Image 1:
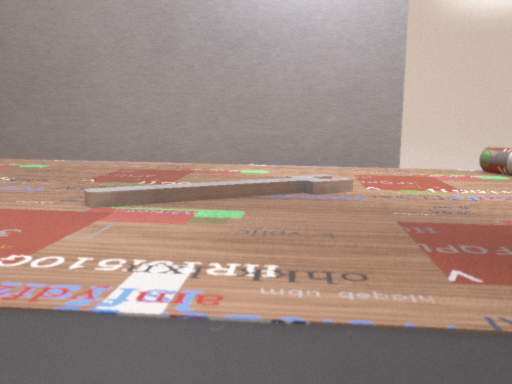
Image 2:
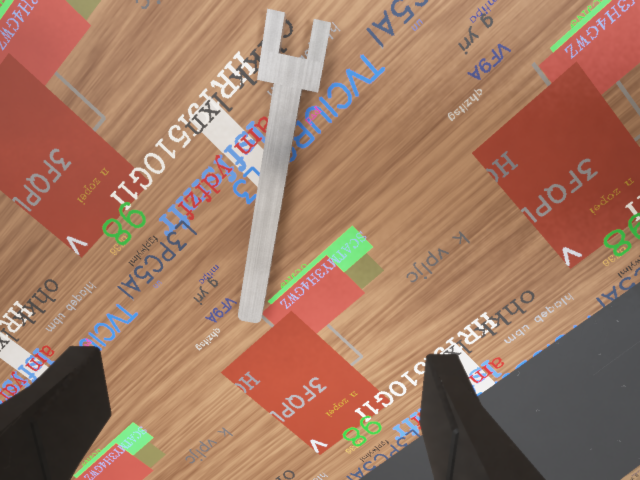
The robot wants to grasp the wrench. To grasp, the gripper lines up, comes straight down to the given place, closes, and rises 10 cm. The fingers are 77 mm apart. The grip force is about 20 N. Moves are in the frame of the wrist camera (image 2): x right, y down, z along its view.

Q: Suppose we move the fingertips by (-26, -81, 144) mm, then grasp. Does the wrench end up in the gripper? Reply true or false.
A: true

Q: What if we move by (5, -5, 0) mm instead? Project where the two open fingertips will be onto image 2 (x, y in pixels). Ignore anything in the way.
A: (126, 363) and (441, 370)
